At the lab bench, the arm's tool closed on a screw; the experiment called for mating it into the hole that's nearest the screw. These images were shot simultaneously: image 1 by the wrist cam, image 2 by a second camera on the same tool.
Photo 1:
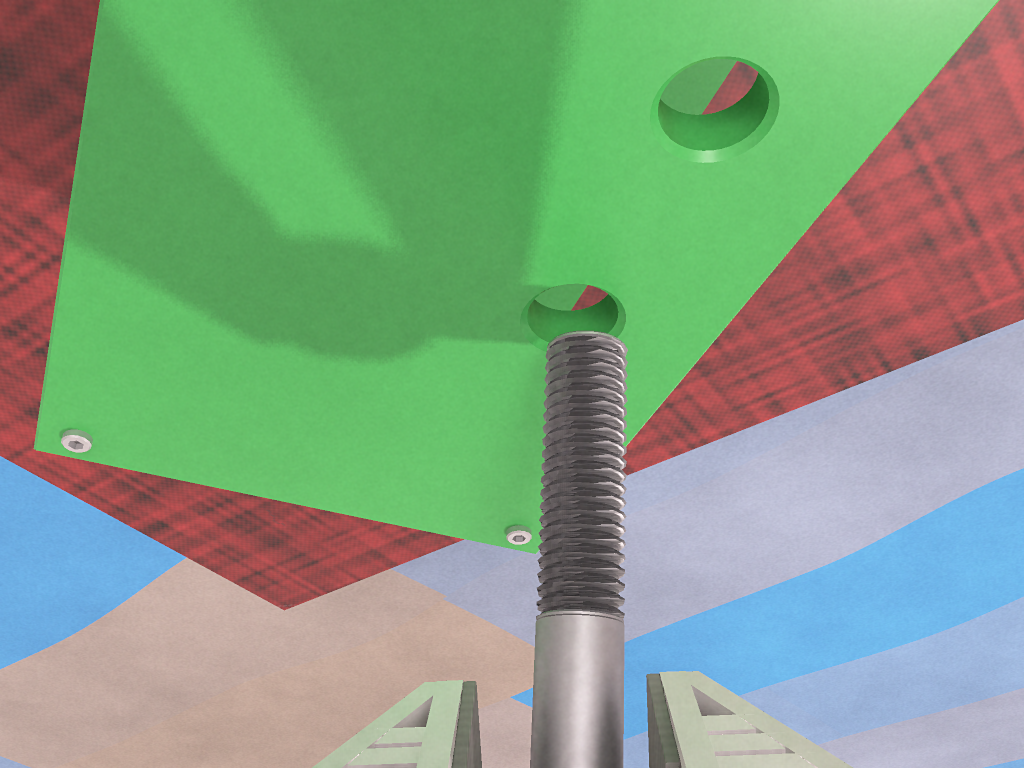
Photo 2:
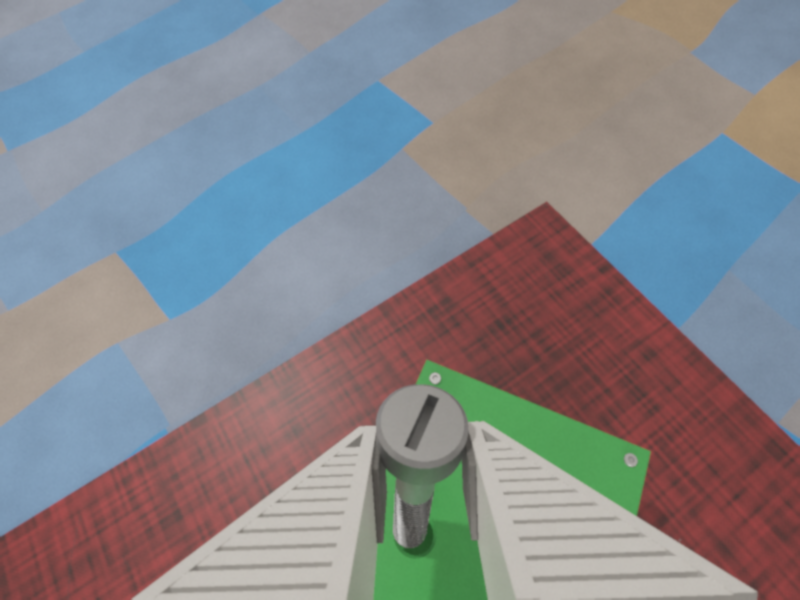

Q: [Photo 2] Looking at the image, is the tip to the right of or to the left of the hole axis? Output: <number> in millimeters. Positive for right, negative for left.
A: -1.5

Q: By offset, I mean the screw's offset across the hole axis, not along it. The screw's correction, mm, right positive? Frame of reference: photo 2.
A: 1.5 mm

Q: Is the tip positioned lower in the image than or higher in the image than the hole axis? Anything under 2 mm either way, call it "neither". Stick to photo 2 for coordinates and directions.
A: neither

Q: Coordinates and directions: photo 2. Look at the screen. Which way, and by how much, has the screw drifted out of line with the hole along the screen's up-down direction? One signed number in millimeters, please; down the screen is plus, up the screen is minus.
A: -0.8 mm

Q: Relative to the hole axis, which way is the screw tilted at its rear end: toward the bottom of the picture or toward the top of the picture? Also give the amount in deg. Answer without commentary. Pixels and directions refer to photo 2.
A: 16 deg up

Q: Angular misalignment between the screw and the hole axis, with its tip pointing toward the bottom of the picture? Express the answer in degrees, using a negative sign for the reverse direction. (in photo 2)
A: 16
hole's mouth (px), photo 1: (572, 321)
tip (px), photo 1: (586, 346)
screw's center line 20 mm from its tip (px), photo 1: (582, 504)
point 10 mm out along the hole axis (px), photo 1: (577, 383)
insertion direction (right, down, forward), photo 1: [-0.01, -0.77, 0.64]
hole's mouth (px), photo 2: (414, 534)
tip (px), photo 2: (409, 530)
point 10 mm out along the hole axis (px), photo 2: (414, 533)
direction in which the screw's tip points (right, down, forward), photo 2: [-0.02, 0.69, 0.72]
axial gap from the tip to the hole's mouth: 3.6 mm
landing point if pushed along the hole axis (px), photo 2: (409, 531)
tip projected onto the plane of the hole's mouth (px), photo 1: (585, 325)

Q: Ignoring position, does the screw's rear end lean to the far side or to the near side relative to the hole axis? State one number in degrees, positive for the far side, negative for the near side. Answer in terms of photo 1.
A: 16

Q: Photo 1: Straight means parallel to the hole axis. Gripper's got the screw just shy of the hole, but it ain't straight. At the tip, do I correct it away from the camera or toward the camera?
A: Away
